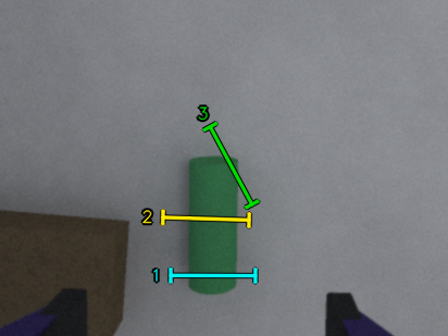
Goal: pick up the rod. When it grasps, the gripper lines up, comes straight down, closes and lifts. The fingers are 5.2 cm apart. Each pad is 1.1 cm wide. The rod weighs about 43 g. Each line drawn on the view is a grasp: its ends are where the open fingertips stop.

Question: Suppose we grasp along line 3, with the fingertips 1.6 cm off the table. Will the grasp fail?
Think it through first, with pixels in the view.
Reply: Open fingertips: [210, 126] and [252, 204]
Way in: clear.
The fingers overlap it by 1.3 cm from their tips.
They meet a corner or a slope.
That's too steep for friction to hold.
Answer: Yes.
